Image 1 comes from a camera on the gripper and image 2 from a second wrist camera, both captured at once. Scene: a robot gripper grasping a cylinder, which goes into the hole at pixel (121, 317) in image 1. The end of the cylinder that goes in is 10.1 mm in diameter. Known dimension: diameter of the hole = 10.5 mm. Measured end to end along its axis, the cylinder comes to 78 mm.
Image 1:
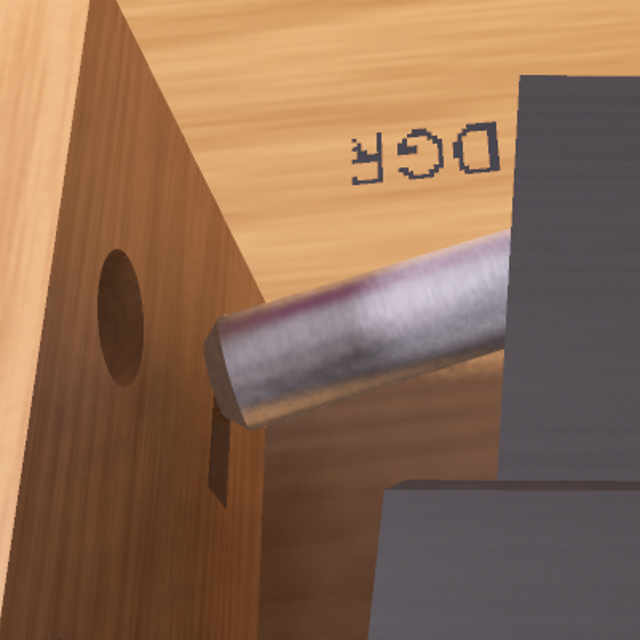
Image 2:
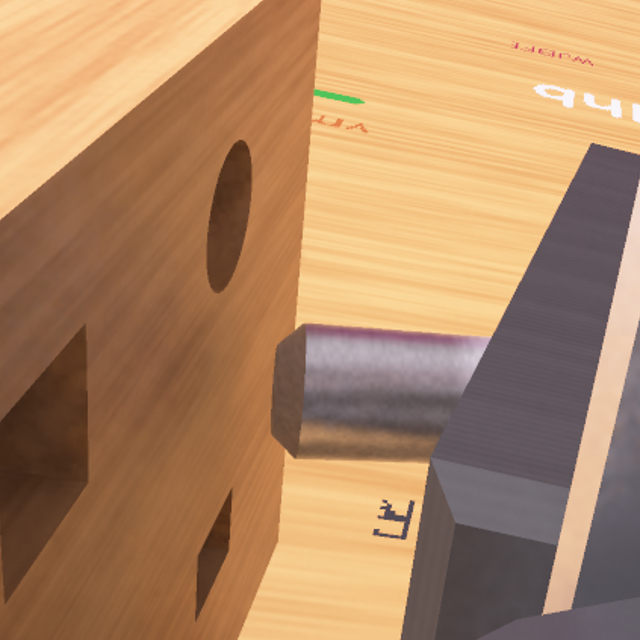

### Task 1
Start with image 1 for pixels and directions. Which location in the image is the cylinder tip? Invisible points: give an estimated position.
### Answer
(215, 380)
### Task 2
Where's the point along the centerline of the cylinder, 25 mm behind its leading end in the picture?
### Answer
(495, 291)
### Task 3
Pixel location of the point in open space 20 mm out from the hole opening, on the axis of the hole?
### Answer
(386, 292)
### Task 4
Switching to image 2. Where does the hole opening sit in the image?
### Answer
(230, 217)
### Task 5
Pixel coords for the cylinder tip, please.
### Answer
(274, 389)
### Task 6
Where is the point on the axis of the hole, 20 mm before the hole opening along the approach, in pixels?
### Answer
(524, 273)
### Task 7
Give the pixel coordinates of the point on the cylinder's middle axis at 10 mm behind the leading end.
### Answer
(412, 396)
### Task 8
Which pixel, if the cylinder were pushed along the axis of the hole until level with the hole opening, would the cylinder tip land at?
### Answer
(223, 380)
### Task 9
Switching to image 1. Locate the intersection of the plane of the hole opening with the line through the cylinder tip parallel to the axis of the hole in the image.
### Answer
(172, 384)
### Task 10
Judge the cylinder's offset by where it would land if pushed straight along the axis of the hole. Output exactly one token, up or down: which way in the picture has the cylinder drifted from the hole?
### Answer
down
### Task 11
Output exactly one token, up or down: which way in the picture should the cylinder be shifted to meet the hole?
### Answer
up
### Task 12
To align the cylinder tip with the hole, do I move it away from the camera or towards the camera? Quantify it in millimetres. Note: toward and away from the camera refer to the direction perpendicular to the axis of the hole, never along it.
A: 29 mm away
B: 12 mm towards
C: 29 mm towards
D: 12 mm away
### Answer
B
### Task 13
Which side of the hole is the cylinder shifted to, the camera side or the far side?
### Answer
The far side, 12 mm.
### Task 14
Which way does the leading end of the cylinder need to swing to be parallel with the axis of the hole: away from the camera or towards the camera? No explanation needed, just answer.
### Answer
Away
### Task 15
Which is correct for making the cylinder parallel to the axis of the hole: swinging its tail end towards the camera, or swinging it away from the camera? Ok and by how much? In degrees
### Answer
Towards, 7°
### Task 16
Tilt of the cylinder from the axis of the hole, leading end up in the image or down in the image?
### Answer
Down
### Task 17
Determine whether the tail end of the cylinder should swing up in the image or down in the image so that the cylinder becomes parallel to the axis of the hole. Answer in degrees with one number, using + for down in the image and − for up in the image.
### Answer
+12
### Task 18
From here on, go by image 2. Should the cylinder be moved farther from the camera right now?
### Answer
No
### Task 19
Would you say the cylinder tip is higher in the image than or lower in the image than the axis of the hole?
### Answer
Lower
